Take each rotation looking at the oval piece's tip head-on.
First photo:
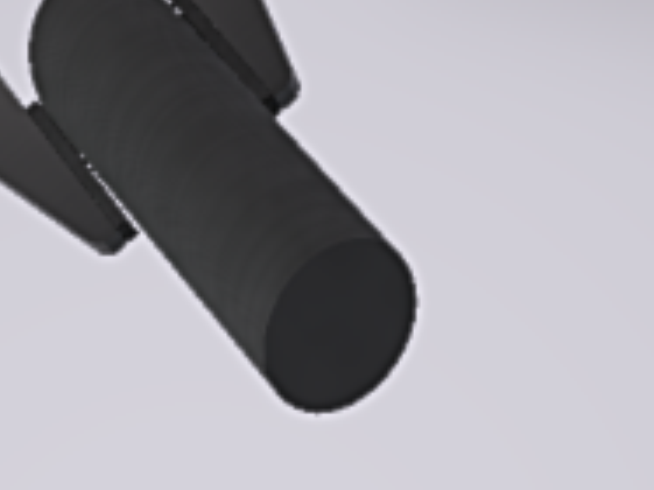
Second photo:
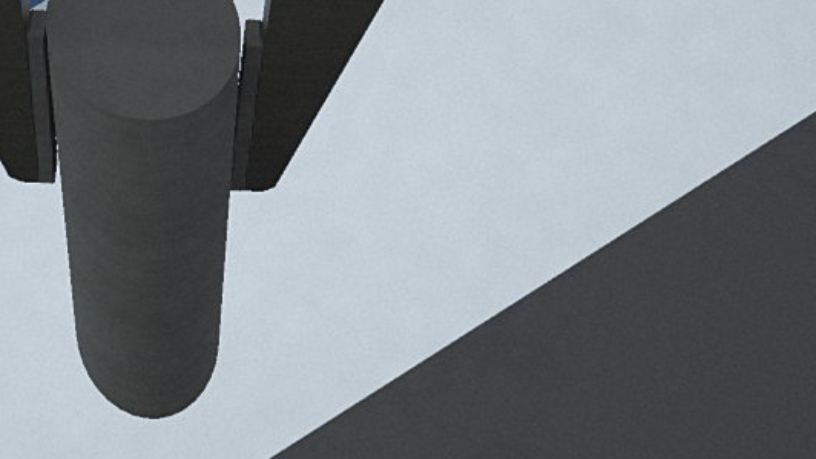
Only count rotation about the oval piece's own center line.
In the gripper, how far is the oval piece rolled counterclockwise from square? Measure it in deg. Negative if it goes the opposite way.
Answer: -8
